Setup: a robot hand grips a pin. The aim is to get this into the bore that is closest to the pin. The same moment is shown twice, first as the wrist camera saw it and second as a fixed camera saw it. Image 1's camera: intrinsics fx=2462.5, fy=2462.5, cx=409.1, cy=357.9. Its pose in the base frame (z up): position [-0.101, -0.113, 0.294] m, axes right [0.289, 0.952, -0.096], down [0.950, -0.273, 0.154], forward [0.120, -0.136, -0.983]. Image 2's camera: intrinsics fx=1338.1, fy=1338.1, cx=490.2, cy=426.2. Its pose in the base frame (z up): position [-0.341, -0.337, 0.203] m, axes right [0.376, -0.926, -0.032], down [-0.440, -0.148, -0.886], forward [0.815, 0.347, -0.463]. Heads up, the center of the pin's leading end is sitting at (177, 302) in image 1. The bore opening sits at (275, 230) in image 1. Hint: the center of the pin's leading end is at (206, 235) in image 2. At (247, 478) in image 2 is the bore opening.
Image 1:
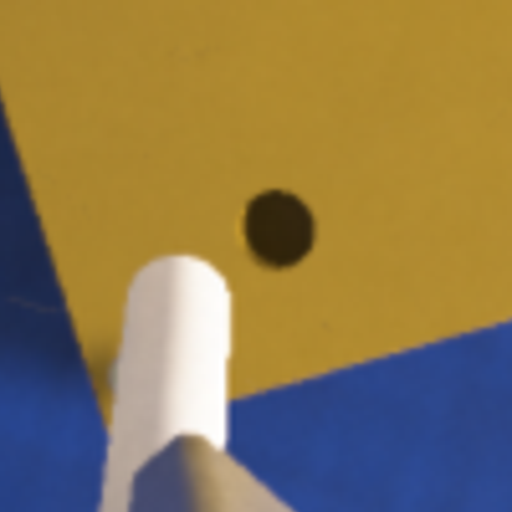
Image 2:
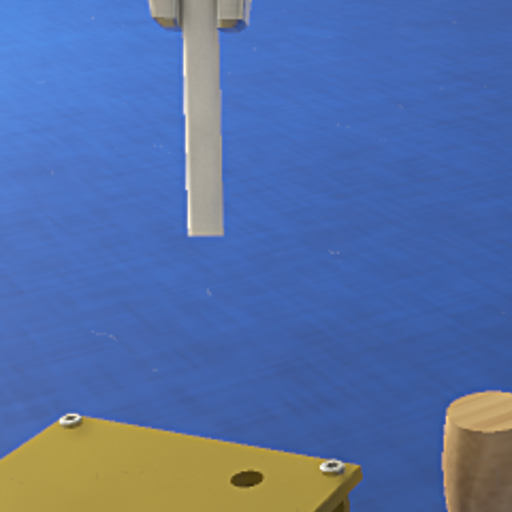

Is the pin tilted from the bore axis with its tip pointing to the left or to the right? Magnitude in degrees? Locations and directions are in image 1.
left, 9°
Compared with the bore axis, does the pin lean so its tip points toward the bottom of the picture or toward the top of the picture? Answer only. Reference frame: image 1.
up
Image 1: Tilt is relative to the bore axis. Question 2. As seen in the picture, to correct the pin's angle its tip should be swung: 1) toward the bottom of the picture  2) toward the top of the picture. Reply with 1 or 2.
1
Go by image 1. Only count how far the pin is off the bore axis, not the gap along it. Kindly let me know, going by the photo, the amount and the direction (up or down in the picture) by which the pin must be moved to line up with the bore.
Down, 0.9 mm
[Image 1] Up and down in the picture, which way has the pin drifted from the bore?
Up
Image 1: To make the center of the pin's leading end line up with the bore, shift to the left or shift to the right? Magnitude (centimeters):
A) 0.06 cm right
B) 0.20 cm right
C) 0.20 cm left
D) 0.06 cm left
C
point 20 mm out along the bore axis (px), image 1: (246, 250)
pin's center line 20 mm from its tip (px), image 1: (169, 404)
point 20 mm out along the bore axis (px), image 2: (238, 410)
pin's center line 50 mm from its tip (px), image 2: (200, 16)
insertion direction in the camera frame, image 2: [0.03, 0.89, 0.46]
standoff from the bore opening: 6.66 cm
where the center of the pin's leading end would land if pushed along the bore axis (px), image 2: (239, 478)
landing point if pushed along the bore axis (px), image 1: (294, 221)
